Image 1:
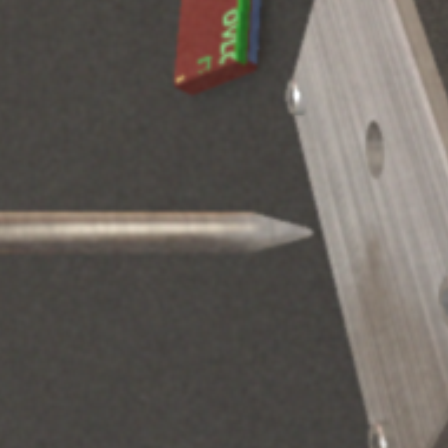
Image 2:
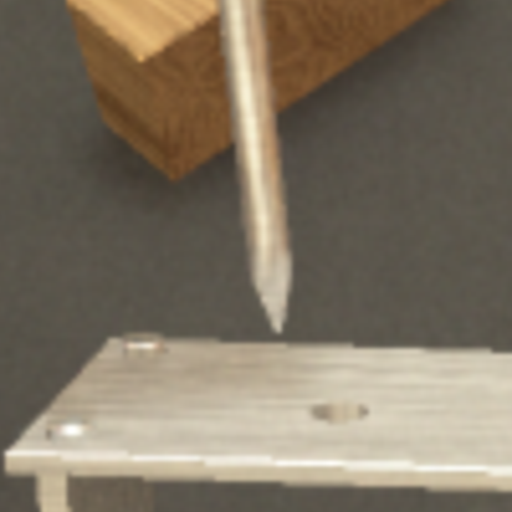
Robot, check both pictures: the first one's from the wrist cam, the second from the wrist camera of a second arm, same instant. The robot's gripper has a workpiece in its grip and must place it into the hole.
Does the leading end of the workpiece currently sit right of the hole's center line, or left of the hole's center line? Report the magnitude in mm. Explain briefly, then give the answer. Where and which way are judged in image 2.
Leading end at (278, 330), hole at (338, 411)
Gap along the axis ≈ 7.5 mm
Pushed straight in, it lands at (280, 393)
Its miss has a component of 58.1 px left
Scale that way ≈ 8.96 px/mm
Offset = 58.1 / 8.96 = 6.5 mm
=> 6.5 mm left
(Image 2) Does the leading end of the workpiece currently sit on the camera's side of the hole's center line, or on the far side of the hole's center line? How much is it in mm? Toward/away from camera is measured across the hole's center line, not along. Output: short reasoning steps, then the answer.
Image 2: leading end at (278, 330), hole at (338, 411)
Image 1: leading end at (311, 232), hole at (374, 150)
Let g be the gap along the axis, d the offset away from image 2's camera, and s the offset to the right in image 2
s ≈ -6.5 mm
In image 2 it looks 9.3 mm out along the axis: 0.95 g + 0.32 d + 0.01 s = 9.3
In image 1 it looks 9.4 mm across the axis (down is positive): 0.74 d - 0.68 s = 9.4
Solving: g = 7.6 mm, d = 6.7 mm
=> 6.7 mm to the far side
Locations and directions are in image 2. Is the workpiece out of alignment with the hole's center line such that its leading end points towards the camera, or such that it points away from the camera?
Away
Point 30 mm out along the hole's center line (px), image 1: (110, 151)
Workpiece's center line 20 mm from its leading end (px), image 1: (137, 232)
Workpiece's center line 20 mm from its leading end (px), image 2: (258, 158)
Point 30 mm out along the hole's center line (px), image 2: (332, 144)
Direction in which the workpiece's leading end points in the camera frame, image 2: [0.02, 0.89, 0.45]
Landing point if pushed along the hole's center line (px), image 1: (378, 232)
